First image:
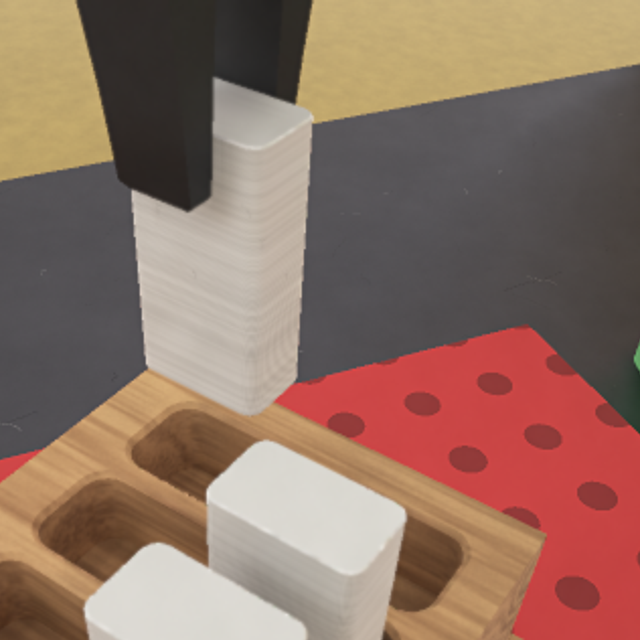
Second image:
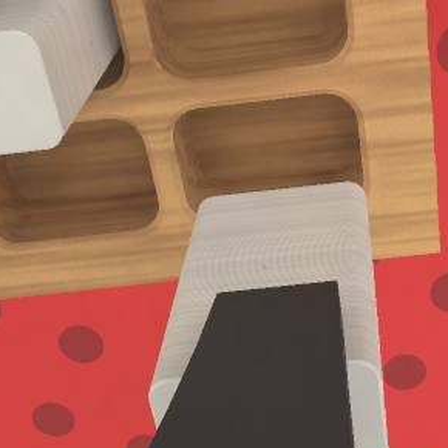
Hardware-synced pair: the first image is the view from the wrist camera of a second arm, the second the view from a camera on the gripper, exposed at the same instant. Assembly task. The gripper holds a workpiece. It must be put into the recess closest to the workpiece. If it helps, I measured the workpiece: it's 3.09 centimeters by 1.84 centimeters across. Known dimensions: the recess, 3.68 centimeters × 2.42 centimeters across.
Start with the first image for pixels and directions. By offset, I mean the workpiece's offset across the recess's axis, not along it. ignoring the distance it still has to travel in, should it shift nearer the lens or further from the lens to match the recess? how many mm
nearer the lens, 7.2 mm
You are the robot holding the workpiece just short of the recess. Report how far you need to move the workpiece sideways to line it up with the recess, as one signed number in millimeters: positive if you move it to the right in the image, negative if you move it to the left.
-1.5 mm
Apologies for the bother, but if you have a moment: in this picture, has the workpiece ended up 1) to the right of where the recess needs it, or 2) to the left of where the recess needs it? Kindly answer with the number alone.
1
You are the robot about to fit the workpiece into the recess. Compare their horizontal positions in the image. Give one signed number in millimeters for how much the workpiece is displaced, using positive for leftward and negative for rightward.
-1.5 mm
